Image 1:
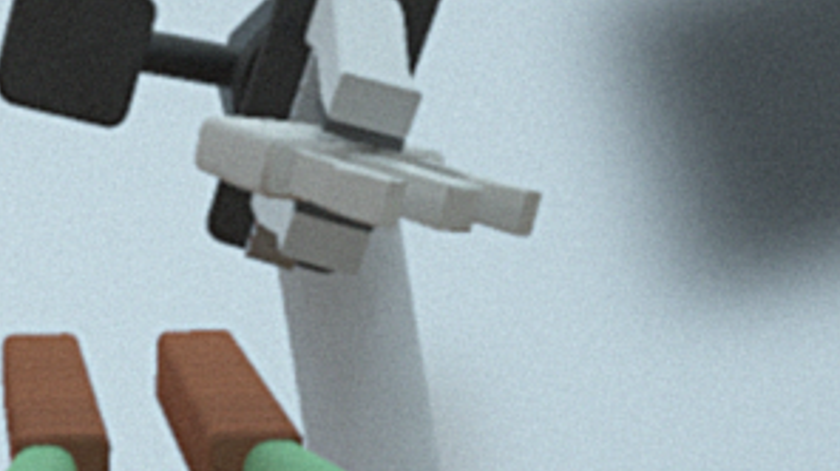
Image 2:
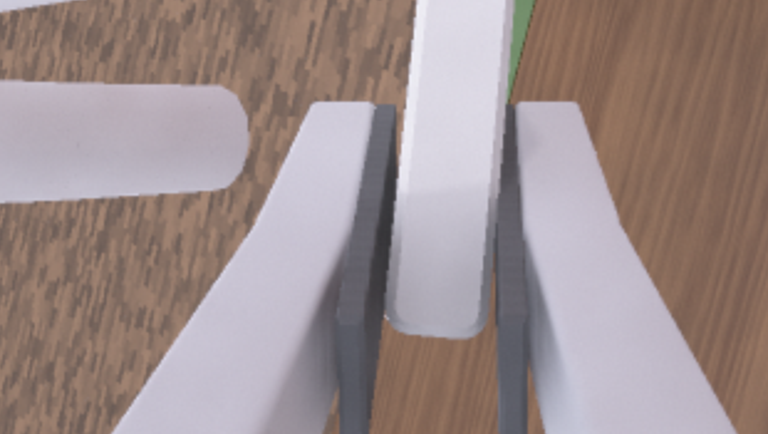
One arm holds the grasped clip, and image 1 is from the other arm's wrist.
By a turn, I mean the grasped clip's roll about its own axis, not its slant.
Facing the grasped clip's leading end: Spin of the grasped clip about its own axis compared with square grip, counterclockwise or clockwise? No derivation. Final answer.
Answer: Counterclockwise
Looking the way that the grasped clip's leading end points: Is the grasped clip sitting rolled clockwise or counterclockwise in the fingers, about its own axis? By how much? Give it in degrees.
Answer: Clockwise, 5.1°
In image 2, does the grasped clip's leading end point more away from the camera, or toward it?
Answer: Away
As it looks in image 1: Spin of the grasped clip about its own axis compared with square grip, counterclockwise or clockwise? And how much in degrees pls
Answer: Counterclockwise, 5.1°
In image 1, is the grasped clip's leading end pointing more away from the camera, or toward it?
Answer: Toward
